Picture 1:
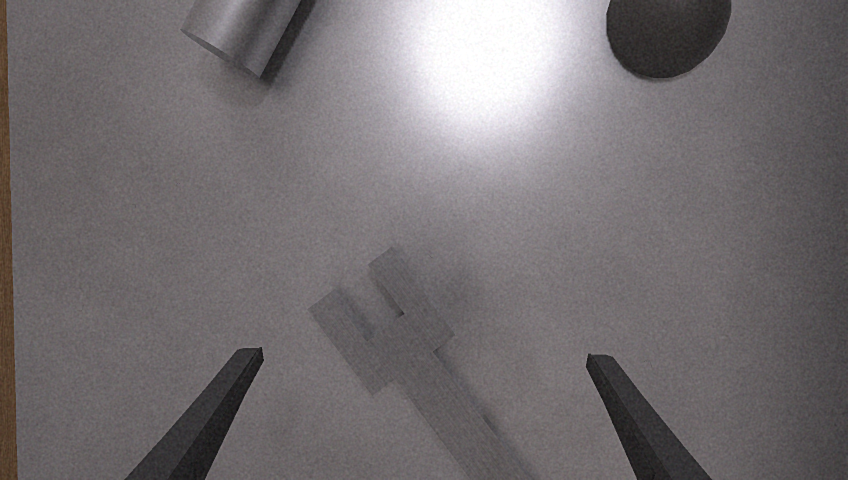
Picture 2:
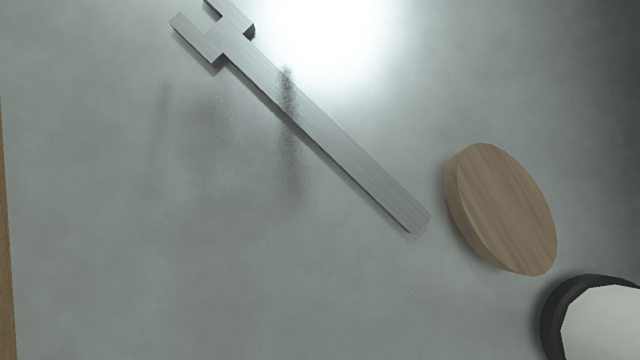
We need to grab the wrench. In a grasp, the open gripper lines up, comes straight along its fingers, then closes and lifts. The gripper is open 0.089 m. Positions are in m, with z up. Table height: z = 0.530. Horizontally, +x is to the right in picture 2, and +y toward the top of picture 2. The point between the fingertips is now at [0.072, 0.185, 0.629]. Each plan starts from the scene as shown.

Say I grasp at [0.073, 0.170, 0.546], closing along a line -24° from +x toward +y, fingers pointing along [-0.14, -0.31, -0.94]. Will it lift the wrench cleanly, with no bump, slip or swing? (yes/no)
no

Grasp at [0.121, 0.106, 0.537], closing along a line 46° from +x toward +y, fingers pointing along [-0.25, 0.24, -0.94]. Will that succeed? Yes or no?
Yes

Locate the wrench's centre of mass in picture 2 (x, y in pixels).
[293, 103]
